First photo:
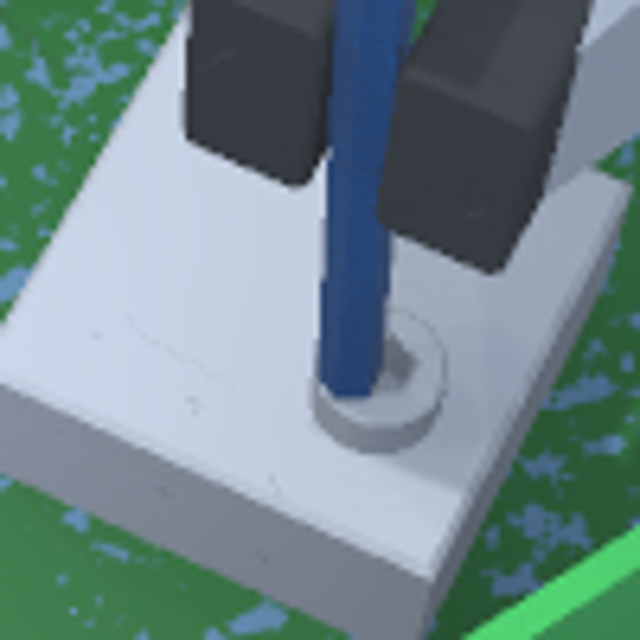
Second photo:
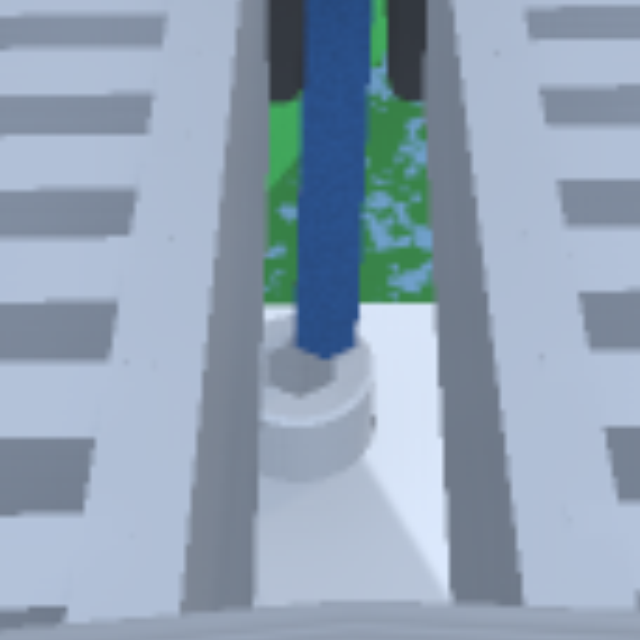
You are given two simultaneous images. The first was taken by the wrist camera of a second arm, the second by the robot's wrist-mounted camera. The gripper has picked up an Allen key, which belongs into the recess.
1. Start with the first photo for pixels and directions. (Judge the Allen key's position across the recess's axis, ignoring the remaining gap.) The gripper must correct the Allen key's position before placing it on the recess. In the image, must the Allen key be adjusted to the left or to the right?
To the right
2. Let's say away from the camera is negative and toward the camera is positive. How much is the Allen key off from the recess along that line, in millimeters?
+1.6 mm
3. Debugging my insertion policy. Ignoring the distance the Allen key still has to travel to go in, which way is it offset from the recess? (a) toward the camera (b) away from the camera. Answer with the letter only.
a
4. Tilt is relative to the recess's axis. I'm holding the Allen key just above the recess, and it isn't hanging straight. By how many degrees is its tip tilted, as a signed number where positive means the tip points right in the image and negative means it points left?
3°
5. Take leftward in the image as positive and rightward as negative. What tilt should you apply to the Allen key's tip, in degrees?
3°
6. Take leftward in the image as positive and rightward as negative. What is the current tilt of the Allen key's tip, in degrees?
-3°
